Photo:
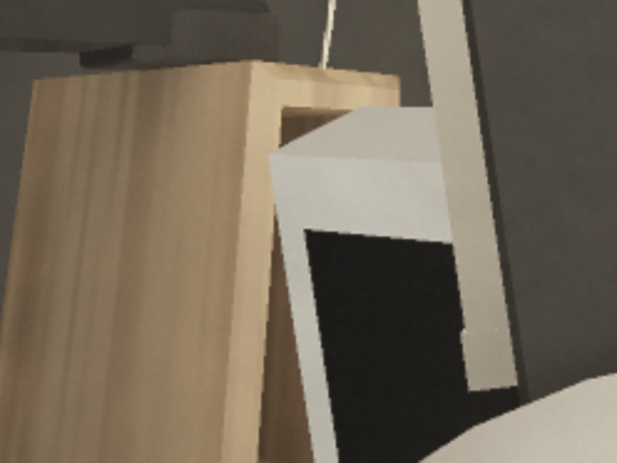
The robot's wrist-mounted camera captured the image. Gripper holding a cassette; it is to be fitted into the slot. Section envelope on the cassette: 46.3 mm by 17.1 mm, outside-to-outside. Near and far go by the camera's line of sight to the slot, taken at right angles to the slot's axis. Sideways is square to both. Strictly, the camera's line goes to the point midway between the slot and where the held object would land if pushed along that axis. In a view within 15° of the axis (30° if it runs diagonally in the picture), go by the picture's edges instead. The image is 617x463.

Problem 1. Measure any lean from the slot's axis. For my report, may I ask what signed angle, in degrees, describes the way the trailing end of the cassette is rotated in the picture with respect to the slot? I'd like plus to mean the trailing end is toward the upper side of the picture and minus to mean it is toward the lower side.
-2°

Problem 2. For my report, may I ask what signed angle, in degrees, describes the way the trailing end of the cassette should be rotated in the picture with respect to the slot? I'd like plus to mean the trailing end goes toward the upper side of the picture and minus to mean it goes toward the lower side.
+2°

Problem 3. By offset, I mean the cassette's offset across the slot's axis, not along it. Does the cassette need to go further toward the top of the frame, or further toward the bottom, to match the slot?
Further toward the top

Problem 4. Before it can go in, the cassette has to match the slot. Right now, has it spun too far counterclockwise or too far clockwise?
counterclockwise

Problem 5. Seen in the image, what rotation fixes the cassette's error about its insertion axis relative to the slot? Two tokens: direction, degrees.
clockwise 21

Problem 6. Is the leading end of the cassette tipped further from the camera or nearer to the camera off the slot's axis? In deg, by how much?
Nearer, 4 degrees

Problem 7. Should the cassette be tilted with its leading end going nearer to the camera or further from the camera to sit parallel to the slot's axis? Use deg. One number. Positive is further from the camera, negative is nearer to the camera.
4

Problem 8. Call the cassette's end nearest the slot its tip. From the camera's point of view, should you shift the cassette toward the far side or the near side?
The far side

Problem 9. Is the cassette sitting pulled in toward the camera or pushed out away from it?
Pulled in toward the camera, 11 mm.

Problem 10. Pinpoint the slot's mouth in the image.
[325, 294]

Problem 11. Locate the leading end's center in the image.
[337, 311]

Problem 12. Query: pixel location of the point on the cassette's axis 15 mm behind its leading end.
[437, 325]

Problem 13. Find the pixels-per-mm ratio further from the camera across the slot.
5.1

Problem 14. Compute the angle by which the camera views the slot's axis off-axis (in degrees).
46 degrees

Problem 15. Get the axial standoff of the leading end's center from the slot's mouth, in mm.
13 mm

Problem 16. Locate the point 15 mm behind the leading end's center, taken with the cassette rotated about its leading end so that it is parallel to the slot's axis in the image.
[432, 319]

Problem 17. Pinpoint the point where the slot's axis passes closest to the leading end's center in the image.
[396, 299]

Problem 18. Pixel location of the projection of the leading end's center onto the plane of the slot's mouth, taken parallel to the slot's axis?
[264, 305]
